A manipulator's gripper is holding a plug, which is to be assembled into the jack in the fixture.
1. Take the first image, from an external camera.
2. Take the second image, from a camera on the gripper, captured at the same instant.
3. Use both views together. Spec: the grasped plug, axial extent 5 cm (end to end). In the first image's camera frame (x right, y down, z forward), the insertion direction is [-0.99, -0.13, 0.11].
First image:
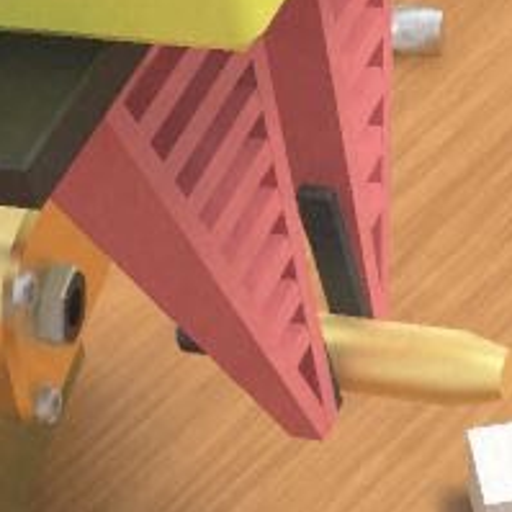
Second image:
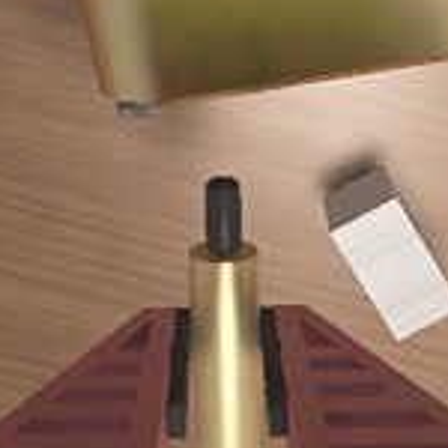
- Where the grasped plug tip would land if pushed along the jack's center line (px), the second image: (203, 78)
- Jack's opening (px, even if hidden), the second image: (212, 79)
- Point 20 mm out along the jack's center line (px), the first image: (210, 325)
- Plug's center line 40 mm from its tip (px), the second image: (227, 435)
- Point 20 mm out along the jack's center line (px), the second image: (236, 202)
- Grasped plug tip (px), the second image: (222, 179)
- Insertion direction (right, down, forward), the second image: [-0.17, -0.95, -0.25]
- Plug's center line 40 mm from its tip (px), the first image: (442, 366)
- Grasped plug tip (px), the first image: (182, 332)
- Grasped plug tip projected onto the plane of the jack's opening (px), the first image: (72, 318)
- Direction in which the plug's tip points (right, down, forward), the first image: [-0.93, -0.11, 0.34]
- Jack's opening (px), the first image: (74, 307)
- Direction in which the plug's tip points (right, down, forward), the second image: [-0.02, -1.00, -0.08]

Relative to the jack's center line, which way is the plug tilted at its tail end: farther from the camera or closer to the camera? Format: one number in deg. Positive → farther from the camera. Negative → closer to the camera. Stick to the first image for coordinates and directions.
-13

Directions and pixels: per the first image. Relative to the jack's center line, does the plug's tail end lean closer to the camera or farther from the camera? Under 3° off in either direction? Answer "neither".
Closer
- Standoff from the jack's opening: 16 mm

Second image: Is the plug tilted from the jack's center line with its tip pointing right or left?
Right

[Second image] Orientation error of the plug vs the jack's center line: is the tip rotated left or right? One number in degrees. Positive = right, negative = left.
9

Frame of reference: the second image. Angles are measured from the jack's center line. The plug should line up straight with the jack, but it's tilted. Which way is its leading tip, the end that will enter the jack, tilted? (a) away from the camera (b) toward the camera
a

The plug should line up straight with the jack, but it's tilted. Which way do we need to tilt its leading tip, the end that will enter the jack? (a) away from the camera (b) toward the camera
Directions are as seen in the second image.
b

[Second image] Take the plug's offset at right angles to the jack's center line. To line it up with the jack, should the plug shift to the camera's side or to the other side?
the camera's side

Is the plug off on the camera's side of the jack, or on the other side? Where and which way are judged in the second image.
the other side
